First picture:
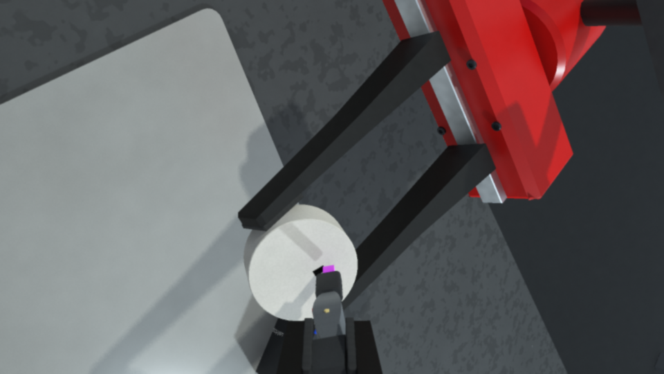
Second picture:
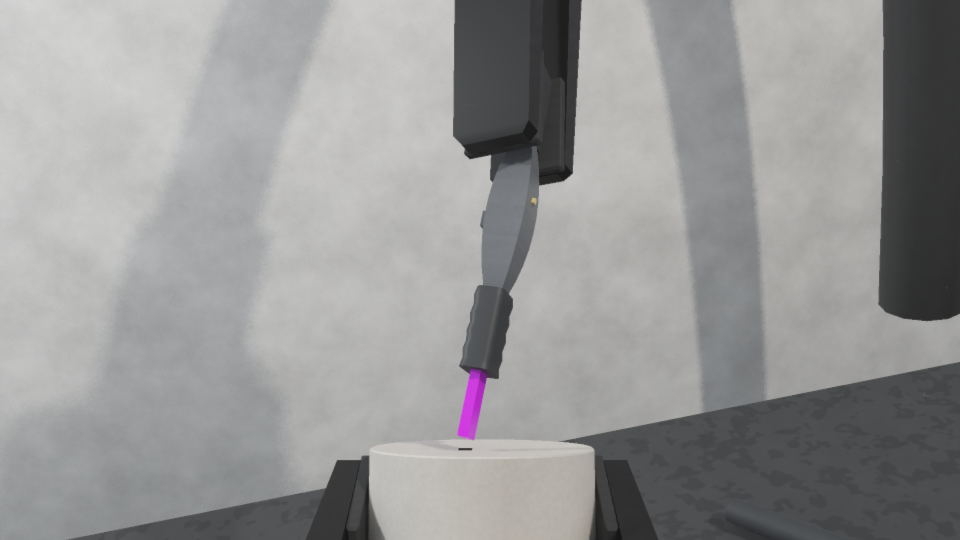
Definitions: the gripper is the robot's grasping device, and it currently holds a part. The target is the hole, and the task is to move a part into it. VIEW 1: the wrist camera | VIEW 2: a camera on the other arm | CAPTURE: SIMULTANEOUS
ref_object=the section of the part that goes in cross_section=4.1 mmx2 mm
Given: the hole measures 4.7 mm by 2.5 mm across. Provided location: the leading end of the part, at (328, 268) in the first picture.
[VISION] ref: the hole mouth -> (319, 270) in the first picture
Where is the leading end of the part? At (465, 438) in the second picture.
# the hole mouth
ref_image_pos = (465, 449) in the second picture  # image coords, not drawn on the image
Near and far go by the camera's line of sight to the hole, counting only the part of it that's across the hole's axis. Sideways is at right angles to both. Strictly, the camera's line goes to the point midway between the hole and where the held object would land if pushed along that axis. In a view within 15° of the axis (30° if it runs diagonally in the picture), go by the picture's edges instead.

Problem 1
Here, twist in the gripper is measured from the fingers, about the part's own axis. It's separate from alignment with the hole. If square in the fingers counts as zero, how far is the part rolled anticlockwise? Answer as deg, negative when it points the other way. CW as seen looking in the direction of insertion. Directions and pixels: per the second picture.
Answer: 10

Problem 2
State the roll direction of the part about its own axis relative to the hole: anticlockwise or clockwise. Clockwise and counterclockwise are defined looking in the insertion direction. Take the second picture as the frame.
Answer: clockwise

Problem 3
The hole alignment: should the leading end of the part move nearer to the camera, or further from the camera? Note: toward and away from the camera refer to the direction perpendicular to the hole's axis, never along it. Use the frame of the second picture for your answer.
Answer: further

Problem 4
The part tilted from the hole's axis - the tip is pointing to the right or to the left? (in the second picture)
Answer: left

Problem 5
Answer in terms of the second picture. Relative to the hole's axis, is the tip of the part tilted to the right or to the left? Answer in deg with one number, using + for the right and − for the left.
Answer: -12

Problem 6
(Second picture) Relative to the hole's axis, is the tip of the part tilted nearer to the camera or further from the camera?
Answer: nearer

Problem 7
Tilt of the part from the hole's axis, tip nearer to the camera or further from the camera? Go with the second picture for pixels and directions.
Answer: nearer

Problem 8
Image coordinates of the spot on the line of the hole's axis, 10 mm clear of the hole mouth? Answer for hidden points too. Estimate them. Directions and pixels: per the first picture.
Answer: (325, 282)

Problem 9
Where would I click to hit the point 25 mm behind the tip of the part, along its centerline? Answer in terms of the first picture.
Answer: (329, 294)

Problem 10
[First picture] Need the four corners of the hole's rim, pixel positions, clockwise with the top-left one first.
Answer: (312, 271), (323, 265), (326, 270), (315, 276)

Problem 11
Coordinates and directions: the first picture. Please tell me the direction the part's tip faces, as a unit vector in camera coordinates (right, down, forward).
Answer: [-0.01, -0.21, 0.98]

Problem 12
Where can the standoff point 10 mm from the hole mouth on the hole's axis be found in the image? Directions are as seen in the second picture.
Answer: (465, 393)

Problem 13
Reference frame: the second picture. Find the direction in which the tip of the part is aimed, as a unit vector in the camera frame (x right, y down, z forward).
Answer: [-0.20, 0.94, -0.29]

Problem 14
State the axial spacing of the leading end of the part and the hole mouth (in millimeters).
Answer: 2

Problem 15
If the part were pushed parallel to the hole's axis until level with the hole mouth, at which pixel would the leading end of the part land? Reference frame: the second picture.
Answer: (465, 450)

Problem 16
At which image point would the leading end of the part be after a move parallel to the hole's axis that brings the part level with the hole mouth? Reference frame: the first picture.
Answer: (327, 265)

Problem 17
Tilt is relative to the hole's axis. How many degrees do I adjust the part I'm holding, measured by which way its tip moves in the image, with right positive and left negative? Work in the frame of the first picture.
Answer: -10°

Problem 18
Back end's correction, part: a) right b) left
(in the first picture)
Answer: a
